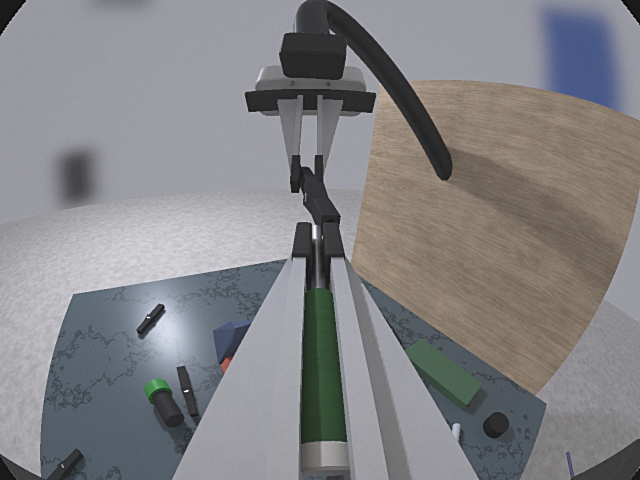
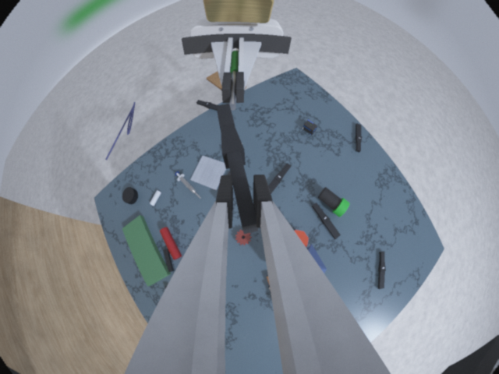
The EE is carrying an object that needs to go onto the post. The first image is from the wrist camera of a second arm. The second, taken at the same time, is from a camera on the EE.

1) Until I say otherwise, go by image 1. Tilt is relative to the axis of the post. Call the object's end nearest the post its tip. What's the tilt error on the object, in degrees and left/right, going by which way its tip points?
10° right
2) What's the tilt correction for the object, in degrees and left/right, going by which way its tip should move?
10° left
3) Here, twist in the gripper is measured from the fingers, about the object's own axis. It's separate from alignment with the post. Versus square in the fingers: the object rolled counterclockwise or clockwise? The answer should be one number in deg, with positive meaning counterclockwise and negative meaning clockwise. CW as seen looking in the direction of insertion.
+4
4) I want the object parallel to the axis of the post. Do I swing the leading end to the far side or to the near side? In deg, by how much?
near side, 5°
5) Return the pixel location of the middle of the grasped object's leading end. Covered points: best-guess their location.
(330, 226)
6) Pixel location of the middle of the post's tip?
(316, 231)
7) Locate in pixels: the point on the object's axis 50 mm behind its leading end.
(311, 190)
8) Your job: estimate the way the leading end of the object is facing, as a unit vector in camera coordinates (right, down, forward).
[0.22, 0.54, -0.81]
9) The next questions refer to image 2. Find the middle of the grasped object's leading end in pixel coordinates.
(223, 110)
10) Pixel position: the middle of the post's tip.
(232, 107)
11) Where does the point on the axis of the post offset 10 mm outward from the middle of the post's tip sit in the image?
(232, 116)
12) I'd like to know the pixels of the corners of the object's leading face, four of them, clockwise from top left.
(216, 105), (229, 103), (230, 114), (218, 117)
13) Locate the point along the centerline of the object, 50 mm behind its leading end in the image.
(236, 166)
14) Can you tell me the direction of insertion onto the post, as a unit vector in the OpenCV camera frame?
[-0.04, -0.93, 0.37]
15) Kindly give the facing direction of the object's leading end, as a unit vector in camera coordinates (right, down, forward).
[-0.23, -0.88, 0.42]
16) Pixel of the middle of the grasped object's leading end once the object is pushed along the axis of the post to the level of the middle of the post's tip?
(224, 106)
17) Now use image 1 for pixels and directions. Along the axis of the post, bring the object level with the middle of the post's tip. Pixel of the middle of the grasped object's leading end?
(330, 229)
